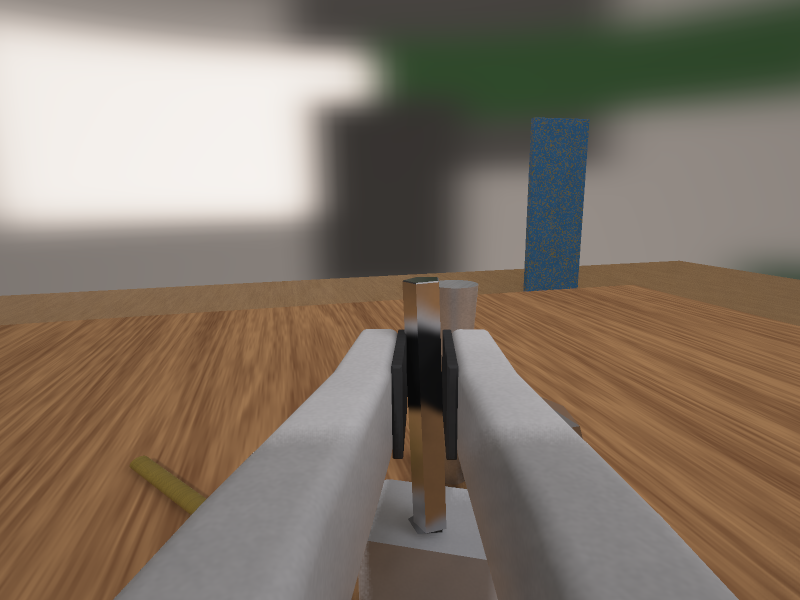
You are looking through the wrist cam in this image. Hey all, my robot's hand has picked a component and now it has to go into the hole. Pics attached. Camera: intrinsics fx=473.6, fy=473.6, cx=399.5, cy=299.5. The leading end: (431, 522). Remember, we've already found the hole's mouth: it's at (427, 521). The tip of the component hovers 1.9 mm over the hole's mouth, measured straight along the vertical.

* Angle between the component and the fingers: 90°
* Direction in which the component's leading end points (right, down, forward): [0.05, 0.98, 0.21]
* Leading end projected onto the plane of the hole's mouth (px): (431, 528)

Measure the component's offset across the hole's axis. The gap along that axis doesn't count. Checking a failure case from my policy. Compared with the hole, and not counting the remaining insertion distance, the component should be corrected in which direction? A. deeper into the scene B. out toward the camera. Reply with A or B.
A

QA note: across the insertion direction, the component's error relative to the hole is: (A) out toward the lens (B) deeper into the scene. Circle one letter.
A

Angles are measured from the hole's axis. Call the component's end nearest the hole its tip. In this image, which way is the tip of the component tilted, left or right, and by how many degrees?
Right, 2 degrees

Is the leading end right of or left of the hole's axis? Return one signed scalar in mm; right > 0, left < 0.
1.1

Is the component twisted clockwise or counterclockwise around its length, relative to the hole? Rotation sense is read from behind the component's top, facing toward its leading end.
Counterclockwise

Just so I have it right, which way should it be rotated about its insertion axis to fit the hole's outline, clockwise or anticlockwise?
Clockwise
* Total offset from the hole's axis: 2.9 mm
